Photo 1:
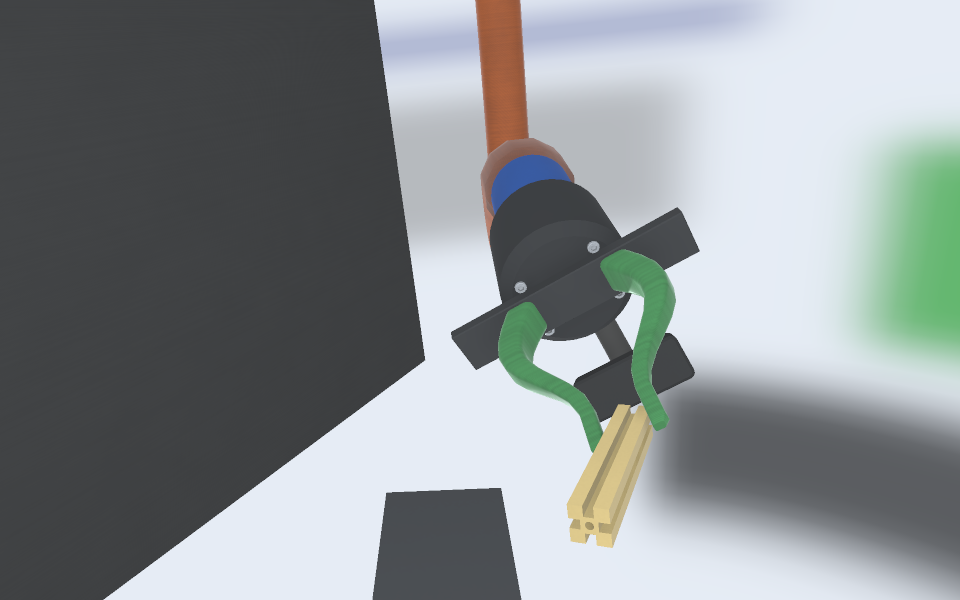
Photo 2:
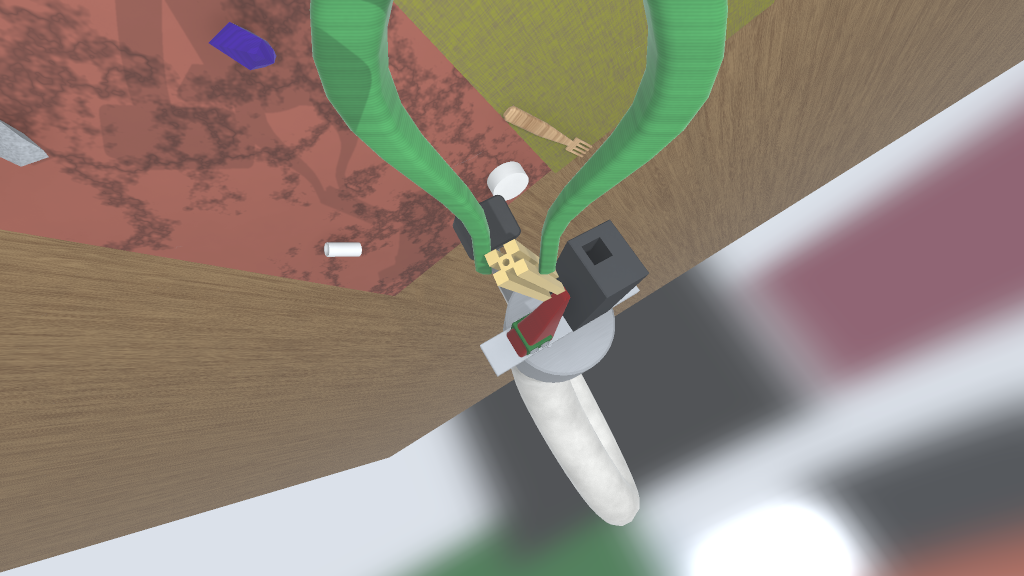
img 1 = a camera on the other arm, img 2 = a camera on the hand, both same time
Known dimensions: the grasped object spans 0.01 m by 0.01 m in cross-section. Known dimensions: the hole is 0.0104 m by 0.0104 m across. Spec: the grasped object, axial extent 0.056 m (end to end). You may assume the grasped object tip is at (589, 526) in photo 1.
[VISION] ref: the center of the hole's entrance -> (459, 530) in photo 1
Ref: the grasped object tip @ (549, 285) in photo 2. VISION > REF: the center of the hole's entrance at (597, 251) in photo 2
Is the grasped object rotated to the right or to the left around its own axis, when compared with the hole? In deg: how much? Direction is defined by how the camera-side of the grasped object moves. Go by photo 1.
left, 8.2°
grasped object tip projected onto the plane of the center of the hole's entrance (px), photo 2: (546, 290)
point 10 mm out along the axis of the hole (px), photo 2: (604, 240)
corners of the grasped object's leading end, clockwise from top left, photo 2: (533, 279), (555, 269), (565, 290), (543, 301)
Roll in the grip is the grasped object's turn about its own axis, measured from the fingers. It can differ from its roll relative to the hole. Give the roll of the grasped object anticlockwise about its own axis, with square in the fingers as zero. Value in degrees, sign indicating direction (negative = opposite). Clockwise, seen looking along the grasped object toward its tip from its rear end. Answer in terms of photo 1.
24.5
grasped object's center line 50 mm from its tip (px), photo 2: (512, 265)
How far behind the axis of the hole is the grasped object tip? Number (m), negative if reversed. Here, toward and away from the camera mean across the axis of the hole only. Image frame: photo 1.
0.0110
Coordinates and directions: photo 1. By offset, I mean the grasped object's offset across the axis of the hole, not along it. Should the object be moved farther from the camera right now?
No
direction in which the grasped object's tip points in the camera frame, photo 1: [-0.41, 0.27, -0.87]
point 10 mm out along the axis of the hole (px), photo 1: (457, 503)
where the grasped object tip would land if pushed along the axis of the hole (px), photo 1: (595, 542)
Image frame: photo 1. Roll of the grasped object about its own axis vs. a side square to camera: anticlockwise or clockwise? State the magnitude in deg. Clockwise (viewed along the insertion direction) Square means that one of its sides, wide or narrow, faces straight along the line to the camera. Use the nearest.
clockwise, 24.4°
